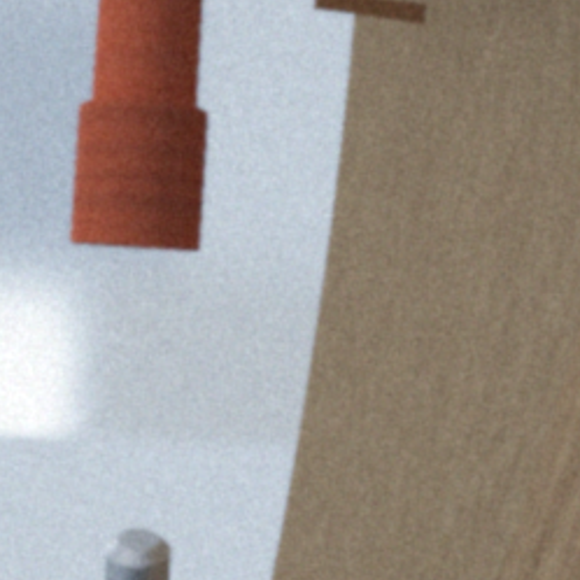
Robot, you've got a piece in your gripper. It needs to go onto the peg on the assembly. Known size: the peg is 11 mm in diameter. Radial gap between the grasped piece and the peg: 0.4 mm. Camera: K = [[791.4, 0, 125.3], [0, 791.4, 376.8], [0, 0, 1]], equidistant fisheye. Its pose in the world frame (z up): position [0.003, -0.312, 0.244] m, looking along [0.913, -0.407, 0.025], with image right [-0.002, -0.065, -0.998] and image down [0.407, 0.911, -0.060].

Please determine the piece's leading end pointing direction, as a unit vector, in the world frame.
[0.54, 0.84, 0.01]

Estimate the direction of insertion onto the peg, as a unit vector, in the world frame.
[0.70, 0.72, -0.04]

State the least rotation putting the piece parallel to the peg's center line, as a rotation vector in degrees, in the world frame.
[-2, 2, -12]

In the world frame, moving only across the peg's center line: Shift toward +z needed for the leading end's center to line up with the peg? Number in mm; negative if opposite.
-1.3

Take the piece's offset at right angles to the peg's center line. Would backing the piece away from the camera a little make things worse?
Yes

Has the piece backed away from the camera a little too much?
Yes

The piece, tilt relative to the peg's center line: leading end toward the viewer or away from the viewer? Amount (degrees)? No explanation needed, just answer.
12 deg toward

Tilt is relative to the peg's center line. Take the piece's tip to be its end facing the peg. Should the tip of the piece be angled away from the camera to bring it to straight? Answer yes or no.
yes

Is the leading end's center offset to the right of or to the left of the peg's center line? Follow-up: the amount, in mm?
1.2 mm left

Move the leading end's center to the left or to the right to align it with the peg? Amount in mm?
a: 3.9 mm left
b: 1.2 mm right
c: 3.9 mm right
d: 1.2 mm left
b

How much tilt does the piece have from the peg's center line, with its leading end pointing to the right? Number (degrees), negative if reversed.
-3

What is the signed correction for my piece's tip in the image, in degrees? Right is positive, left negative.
3°

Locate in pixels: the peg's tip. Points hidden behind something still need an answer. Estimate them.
x=138, y=538

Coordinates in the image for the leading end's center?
x=134, y=247

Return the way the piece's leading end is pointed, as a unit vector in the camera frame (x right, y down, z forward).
[-0.06, 0.99, 0.15]

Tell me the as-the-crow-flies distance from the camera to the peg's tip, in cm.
13.0 cm

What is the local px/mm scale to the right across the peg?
6.1

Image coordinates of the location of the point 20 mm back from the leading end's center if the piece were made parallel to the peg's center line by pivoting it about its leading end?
x=136, y=111

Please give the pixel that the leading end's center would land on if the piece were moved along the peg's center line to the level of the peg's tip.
x=131, y=525
